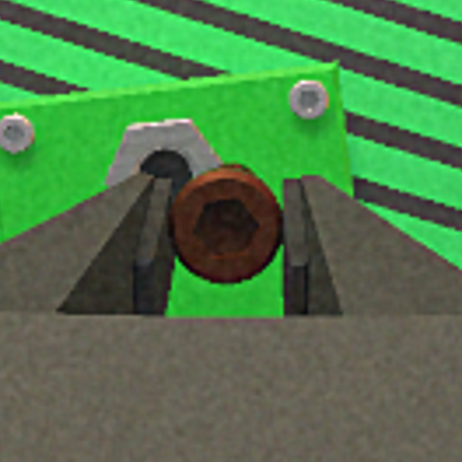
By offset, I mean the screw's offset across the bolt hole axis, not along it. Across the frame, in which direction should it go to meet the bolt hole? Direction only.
left
